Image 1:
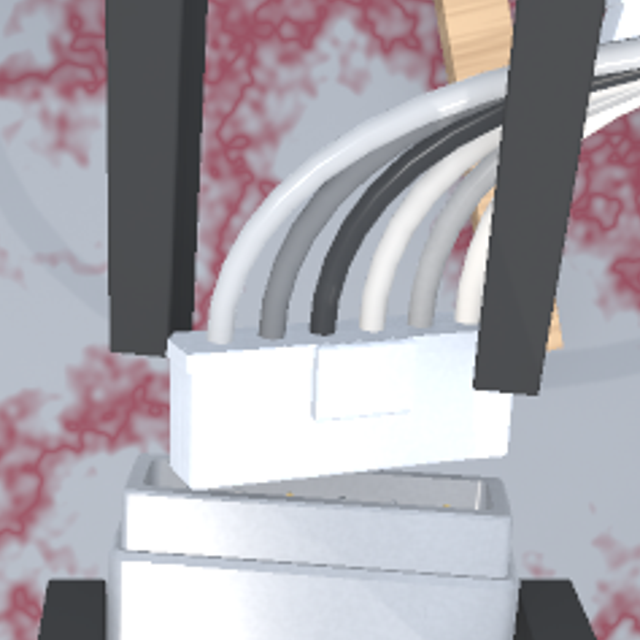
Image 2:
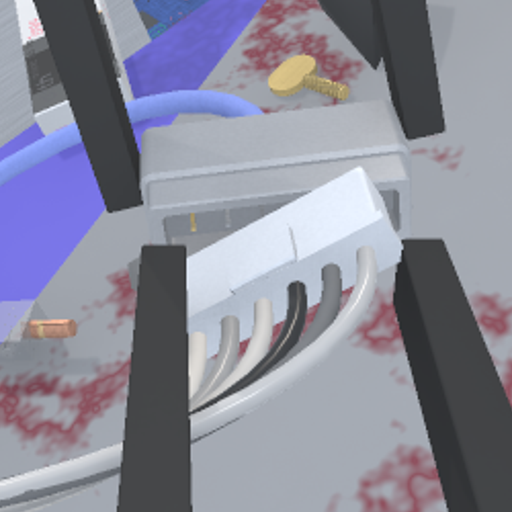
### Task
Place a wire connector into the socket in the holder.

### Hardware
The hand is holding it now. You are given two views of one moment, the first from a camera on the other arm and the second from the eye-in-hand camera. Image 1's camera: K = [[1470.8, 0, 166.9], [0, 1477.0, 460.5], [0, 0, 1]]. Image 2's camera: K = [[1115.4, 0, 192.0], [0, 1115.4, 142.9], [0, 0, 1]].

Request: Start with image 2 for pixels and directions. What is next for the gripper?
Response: Roll the wire connector 25° clockwise, as seen from its rear end. Move the wire connector 2.5 mm right. Then guide it straight in.
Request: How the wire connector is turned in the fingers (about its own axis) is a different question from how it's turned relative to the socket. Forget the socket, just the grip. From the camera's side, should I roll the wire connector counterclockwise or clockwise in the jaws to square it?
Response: clockwise
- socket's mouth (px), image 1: (316, 483)
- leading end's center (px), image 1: (340, 461)
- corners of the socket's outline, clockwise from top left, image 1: (152, 458), (487, 481), (494, 510), (141, 485)
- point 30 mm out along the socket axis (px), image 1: (334, 224)
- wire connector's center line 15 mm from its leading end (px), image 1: (346, 333)
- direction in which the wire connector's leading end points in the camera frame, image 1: [-0.01, 0.94, 0.34]
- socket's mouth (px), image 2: (282, 224)
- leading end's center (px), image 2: (268, 237)
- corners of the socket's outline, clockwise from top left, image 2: (161, 216), (399, 188), (400, 232), (169, 259)
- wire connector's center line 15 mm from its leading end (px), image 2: (279, 295)
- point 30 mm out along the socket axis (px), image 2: (302, 346)
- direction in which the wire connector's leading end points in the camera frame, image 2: [-0.05, -0.53, 0.85]
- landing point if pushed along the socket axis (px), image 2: (267, 226)
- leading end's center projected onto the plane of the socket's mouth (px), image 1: (338, 484)
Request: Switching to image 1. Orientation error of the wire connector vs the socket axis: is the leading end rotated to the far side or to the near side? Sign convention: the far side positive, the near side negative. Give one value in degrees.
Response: 0
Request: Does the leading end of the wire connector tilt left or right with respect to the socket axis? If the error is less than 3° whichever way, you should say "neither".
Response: neither
